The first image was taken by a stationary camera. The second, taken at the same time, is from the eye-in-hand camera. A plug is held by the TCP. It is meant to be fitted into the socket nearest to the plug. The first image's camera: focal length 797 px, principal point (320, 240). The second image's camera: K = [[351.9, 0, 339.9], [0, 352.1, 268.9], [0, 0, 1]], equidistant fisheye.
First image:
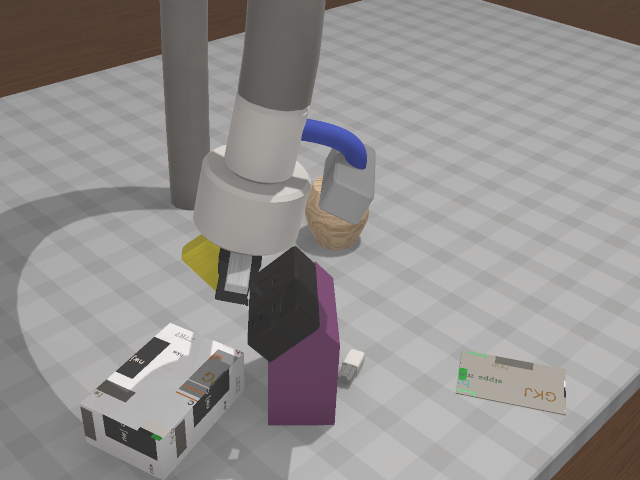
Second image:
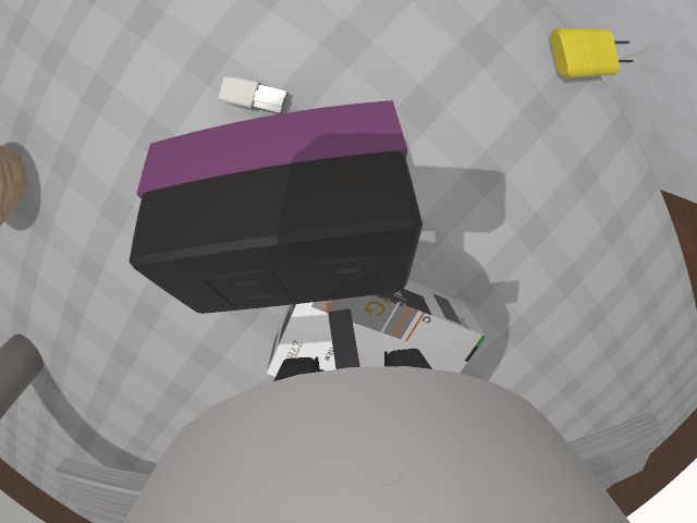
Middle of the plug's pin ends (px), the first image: (254, 299)
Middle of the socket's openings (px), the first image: (266, 312)
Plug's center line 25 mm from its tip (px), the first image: (232, 277)
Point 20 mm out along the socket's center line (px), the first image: (247, 295)
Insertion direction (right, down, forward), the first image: [0.65, 0.62, 0.44]
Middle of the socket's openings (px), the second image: (348, 278)
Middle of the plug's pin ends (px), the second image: (340, 318)
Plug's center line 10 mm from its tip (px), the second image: (345, 350)
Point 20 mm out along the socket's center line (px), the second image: (355, 342)
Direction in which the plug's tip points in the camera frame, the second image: [-0.14, -0.87, 0.48]
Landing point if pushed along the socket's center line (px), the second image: (336, 280)
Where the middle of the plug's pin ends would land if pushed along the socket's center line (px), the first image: (266, 309)
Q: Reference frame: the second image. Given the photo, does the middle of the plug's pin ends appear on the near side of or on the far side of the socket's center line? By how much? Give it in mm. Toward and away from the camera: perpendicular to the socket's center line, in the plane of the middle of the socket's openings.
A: 0.2 mm to the far side
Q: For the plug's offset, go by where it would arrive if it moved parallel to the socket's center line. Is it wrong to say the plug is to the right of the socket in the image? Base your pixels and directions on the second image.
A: Yes
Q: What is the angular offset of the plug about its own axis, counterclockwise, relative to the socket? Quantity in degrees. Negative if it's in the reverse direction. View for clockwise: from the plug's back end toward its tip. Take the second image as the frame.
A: -2
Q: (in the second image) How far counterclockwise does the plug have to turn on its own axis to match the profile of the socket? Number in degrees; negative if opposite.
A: 2
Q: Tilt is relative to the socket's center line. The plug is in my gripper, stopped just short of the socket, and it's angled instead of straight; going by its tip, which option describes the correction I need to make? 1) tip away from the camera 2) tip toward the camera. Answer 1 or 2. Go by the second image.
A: 2
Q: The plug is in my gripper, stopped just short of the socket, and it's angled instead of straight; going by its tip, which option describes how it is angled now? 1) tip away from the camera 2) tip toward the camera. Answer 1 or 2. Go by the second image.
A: 1
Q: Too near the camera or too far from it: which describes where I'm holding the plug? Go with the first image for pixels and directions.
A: Too far from it.
